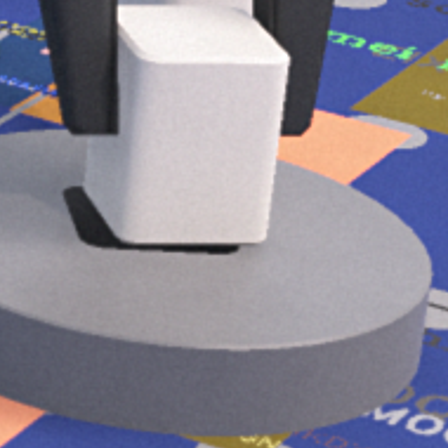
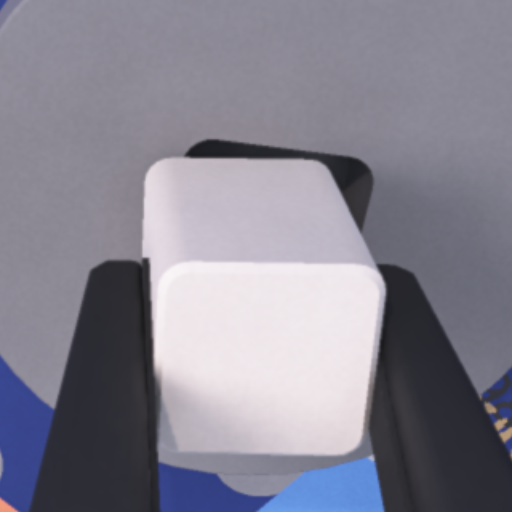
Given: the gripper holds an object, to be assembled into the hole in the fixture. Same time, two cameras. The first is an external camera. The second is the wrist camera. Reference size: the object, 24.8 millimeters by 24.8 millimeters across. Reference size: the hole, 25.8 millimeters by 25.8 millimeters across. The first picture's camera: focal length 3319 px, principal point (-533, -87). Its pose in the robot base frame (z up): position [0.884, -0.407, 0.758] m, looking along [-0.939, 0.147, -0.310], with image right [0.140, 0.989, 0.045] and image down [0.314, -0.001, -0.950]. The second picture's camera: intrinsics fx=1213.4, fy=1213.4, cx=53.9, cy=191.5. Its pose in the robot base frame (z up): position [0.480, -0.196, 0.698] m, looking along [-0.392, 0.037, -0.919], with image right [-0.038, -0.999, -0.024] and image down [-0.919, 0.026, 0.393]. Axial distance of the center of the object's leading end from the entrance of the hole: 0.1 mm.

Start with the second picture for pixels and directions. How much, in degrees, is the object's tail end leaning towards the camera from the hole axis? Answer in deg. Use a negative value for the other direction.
0
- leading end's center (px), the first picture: (172, 216)
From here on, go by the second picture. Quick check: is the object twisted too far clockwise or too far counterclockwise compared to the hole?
counterclockwise
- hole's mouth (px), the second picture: (264, 235)
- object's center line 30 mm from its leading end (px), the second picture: (263, 355)
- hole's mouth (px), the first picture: (149, 219)
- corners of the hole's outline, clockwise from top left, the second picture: (186, 135), (379, 160), (337, 329), (155, 306)
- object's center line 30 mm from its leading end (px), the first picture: (193, 44)
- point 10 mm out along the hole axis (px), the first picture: (156, 162)
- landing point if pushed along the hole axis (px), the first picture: (172, 217)
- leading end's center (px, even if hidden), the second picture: (233, 241)
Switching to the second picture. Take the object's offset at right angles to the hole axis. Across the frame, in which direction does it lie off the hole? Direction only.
left
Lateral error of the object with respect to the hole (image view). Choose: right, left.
Left
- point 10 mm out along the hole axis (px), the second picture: (275, 269)
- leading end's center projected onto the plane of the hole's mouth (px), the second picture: (233, 240)
